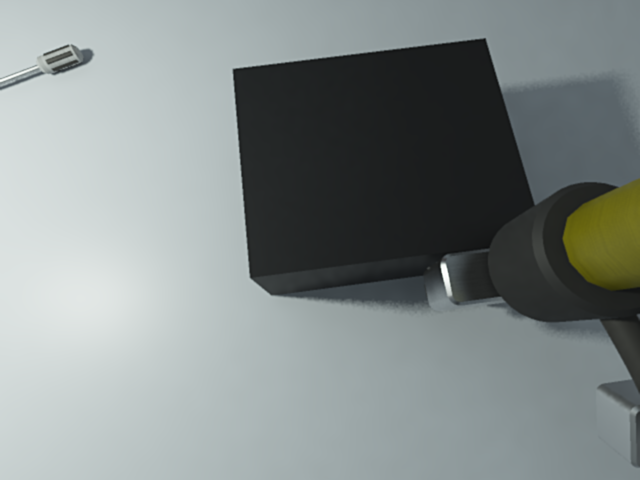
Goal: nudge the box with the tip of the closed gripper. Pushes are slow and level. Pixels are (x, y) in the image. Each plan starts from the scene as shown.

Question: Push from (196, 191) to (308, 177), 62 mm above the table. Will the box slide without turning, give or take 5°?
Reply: Yes.

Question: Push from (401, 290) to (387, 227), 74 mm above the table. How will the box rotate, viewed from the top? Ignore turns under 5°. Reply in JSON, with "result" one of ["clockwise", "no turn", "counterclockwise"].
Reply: {"result": "no turn"}

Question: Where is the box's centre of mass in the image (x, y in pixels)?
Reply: (369, 177)

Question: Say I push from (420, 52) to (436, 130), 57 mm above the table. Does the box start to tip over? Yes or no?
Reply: No

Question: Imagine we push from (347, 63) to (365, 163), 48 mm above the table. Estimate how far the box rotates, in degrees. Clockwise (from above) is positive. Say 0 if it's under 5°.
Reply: 0

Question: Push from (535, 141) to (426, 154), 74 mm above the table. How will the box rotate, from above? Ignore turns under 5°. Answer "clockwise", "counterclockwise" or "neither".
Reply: neither
